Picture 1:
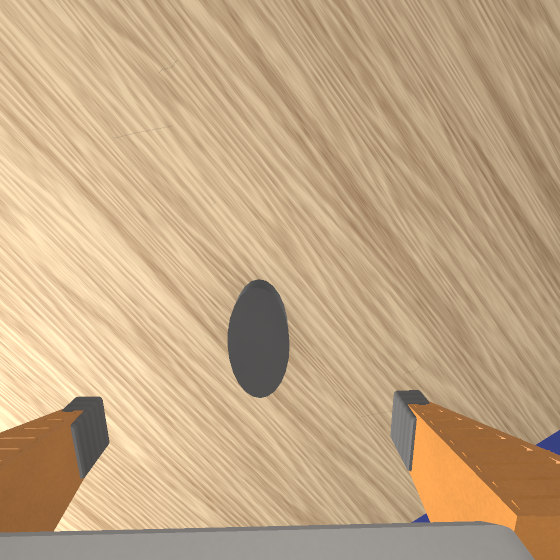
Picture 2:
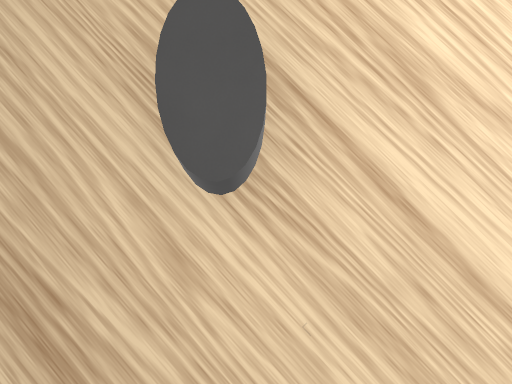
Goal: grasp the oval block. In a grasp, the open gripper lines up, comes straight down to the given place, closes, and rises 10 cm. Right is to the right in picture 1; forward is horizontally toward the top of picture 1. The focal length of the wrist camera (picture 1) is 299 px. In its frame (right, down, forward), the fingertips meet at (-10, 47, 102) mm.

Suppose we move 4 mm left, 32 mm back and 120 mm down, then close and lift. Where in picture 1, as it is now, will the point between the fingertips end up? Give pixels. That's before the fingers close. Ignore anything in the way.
(259, 348)

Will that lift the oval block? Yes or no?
Yes

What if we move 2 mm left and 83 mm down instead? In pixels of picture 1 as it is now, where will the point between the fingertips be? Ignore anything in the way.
(257, 326)

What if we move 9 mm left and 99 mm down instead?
(248, 317)
